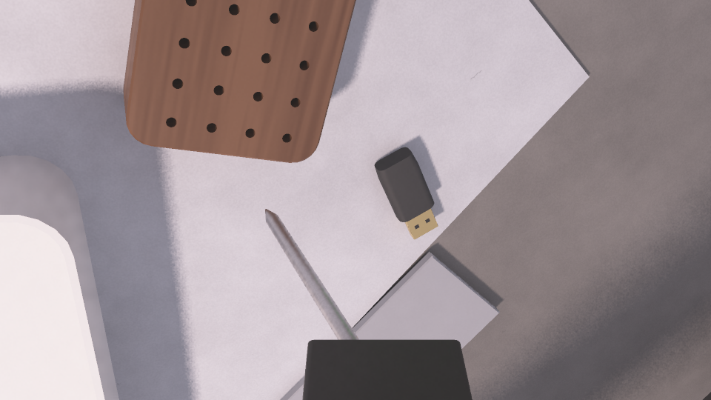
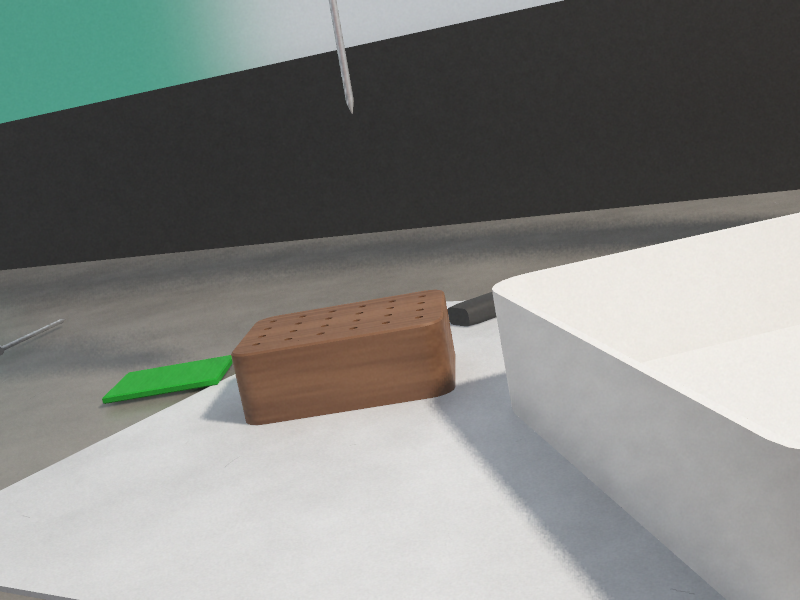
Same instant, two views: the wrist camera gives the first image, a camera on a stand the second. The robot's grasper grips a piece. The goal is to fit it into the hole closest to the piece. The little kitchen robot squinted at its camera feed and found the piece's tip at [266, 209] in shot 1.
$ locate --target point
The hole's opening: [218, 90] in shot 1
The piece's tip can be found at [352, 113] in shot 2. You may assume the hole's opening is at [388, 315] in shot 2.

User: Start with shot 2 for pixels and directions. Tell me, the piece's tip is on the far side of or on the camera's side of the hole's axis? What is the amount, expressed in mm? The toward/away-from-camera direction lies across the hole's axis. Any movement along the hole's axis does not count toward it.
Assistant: camera's side, 2 mm
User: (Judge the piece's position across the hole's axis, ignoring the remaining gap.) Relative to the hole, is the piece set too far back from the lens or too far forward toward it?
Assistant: Too far forward toward the lens, 2 mm.
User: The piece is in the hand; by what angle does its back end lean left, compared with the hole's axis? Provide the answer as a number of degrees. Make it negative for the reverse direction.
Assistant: -1
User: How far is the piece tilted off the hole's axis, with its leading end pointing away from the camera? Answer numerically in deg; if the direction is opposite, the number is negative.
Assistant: -6
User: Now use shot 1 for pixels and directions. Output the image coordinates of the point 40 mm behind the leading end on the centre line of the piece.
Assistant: [340, 327]
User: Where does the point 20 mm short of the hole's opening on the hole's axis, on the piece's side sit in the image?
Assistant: [229, 112]
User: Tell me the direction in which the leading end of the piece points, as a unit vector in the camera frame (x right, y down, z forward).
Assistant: [-0.41, -0.47, 0.78]
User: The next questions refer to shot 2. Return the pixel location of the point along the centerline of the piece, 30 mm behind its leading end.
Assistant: [337, 31]
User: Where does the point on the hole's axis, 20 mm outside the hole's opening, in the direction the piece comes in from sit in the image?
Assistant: [378, 264]
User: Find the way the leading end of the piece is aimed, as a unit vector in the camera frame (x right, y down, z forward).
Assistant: [0.17, 0.98, 0.10]
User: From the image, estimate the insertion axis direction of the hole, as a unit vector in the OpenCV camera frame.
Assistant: [0.18, 0.96, 0.20]
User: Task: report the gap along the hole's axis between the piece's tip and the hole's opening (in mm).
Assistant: 77 mm
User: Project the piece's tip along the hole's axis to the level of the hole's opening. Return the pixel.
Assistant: [390, 315]
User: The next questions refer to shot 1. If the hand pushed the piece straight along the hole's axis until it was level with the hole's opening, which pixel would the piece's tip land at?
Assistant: [213, 92]
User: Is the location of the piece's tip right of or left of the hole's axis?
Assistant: left
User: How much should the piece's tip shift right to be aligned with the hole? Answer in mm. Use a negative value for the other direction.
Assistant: 2
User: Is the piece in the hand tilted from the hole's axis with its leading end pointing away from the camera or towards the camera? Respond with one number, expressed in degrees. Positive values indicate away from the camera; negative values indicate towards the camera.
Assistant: -4
